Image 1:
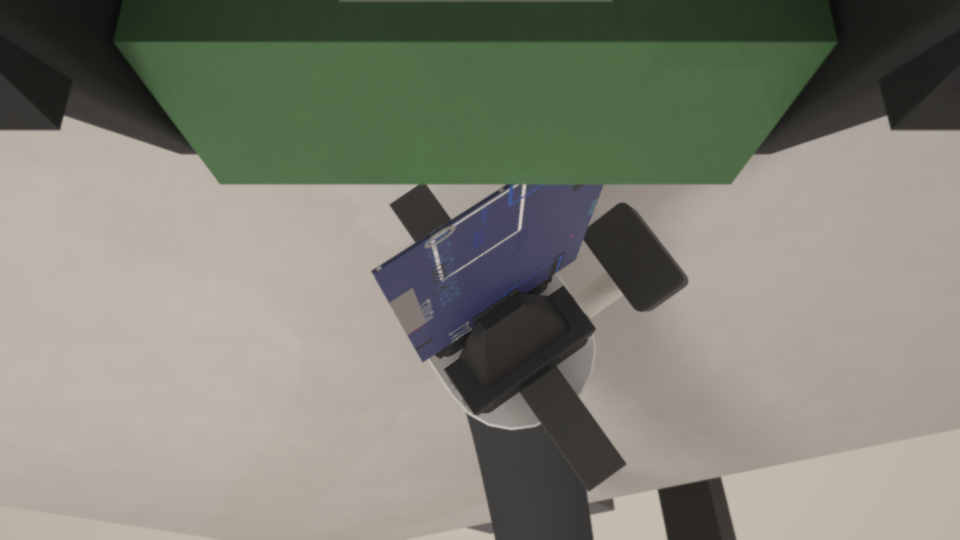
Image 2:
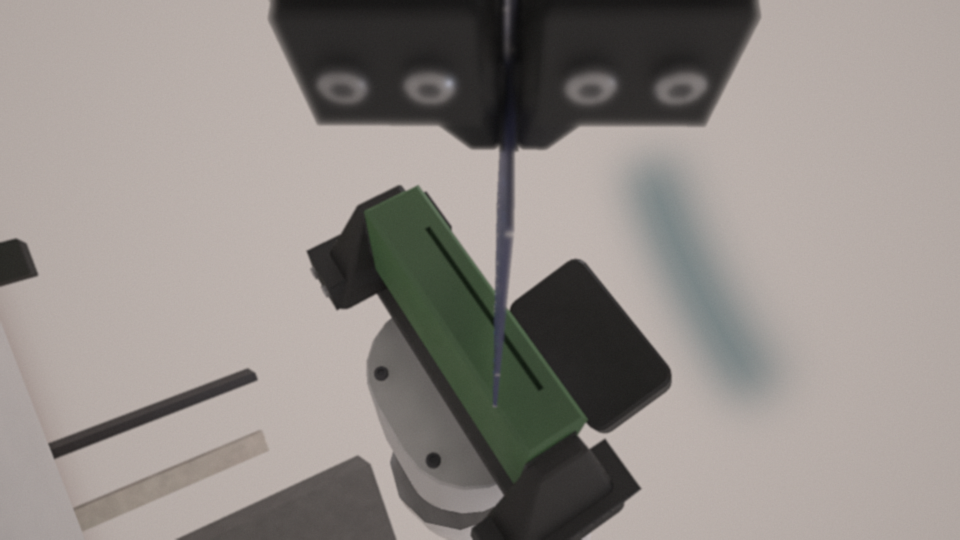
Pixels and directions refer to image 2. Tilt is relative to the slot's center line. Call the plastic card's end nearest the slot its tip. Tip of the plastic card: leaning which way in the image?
Right

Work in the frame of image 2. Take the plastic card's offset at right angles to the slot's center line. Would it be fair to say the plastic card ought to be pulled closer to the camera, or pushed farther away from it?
pushed

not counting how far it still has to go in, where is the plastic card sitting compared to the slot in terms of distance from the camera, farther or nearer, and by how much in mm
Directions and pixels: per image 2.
nearer, 1.8 mm

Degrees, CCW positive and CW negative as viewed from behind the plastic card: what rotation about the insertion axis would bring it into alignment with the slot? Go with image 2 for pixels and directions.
34°

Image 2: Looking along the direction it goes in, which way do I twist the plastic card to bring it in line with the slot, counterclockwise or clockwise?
Twist it 34° counterclockwise.

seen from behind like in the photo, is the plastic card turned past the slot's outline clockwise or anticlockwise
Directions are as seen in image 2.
clockwise

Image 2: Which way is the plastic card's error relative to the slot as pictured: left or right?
Right

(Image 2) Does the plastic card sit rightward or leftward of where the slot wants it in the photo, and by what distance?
Rightward, 3.9 mm

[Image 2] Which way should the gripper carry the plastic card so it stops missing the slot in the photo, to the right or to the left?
It should carry it to the left.

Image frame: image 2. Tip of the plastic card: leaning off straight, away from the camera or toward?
Away
